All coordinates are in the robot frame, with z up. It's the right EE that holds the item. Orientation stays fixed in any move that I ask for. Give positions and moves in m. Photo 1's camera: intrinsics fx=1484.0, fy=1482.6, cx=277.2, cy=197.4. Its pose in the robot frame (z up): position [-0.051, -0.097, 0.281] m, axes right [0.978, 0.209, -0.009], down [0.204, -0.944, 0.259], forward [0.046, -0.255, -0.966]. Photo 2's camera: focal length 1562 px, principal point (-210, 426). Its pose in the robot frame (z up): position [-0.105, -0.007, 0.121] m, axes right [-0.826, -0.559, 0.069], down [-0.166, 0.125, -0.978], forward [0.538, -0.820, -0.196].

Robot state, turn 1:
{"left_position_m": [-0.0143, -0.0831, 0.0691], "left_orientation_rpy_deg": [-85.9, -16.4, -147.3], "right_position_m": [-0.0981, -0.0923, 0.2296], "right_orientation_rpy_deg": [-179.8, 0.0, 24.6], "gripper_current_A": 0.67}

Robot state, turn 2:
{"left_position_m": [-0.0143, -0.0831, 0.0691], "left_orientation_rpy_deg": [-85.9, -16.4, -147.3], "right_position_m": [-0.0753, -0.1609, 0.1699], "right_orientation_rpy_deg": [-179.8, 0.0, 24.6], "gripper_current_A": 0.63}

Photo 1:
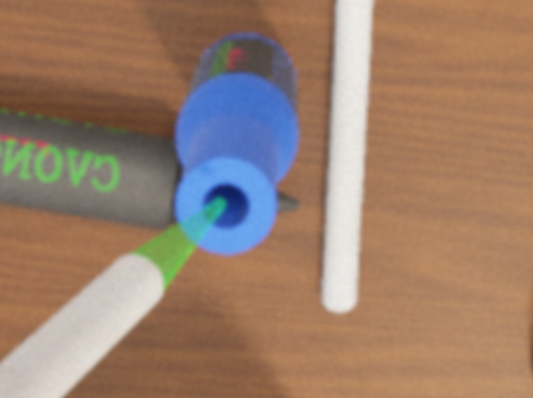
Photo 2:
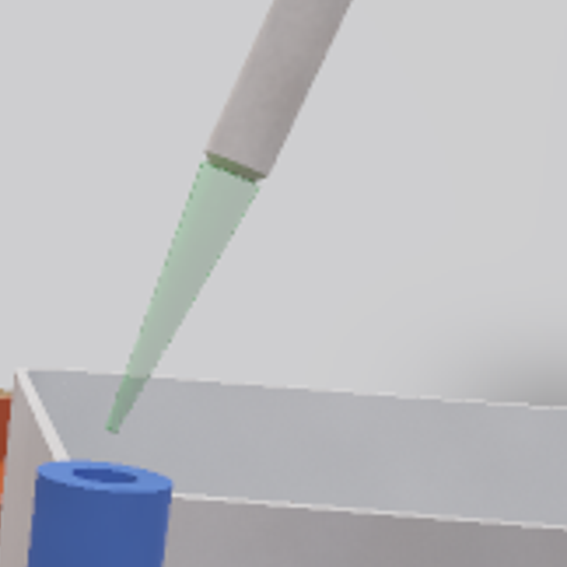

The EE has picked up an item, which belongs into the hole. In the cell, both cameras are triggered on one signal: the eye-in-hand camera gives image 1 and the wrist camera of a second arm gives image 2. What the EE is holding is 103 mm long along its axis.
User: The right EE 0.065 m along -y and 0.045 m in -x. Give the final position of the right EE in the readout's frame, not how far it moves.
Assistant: [-0.1203, -0.2259, 0.1699]

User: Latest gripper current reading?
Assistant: 0.63 A
